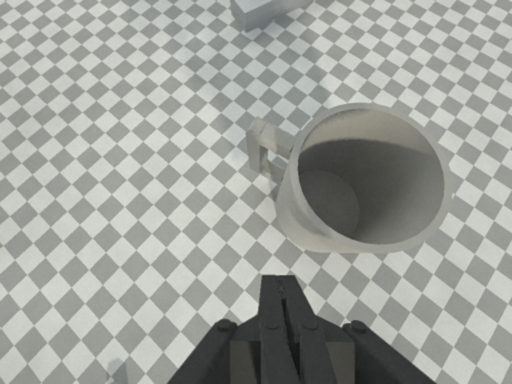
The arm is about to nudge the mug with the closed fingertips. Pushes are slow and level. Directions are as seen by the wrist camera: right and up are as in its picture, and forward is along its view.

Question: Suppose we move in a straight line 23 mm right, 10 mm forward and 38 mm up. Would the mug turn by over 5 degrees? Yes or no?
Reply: No

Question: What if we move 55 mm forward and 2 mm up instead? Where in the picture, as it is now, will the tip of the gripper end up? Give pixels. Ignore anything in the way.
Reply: (271, 256)

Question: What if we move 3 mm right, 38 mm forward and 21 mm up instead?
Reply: (276, 236)

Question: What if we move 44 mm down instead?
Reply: (278, 375)
